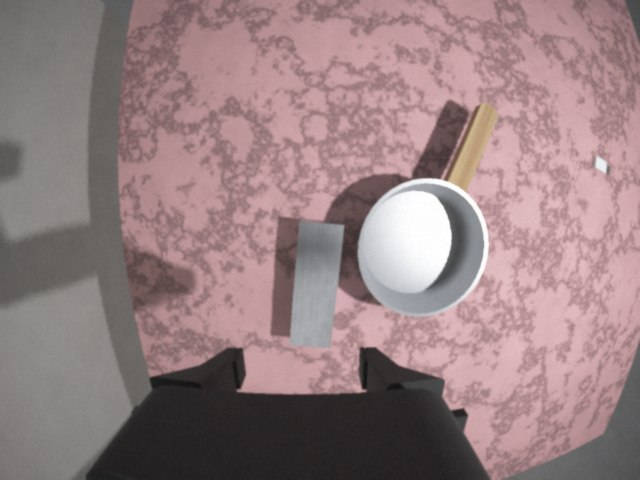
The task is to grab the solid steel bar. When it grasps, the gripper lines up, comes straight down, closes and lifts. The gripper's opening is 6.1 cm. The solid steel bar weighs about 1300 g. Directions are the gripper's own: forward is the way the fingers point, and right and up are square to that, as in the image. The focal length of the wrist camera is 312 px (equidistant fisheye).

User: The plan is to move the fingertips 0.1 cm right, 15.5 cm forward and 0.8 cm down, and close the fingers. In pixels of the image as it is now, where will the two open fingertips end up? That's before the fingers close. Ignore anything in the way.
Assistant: [279, 290] and [340, 289]

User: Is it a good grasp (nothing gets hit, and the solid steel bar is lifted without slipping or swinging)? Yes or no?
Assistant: Yes

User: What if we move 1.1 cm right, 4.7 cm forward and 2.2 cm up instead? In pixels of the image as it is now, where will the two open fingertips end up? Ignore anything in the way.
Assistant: [273, 296] and [366, 295]

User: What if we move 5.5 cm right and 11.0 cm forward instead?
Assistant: [335, 296] and [404, 293]

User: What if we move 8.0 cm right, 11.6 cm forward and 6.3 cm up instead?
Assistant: [364, 222] and [432, 222]

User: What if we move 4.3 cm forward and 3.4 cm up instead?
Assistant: [254, 279] and [351, 278]

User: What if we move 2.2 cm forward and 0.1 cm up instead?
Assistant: [252, 341] and [354, 340]

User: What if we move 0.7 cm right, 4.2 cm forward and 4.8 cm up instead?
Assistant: [264, 258] and [363, 257]

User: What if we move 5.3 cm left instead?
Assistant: [158, 354] and [258, 361]
